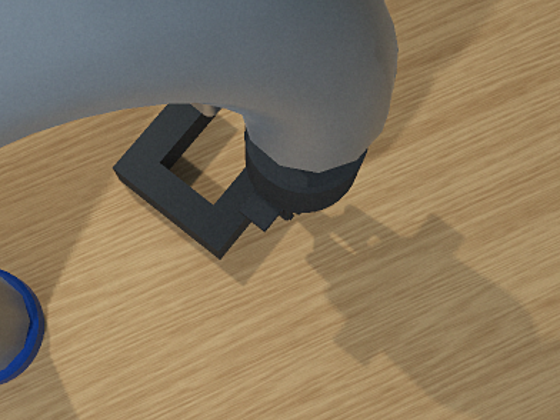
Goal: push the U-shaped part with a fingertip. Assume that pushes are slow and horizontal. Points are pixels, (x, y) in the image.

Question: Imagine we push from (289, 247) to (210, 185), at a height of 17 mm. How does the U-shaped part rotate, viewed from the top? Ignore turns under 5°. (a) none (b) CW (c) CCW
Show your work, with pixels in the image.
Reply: In the image, it goes mostly left.
The center of mass is at (198, 177).
The push's line passes through the center of mass.
Pushing left, through the center of mass, slides it with almost no turn.
Answer: a
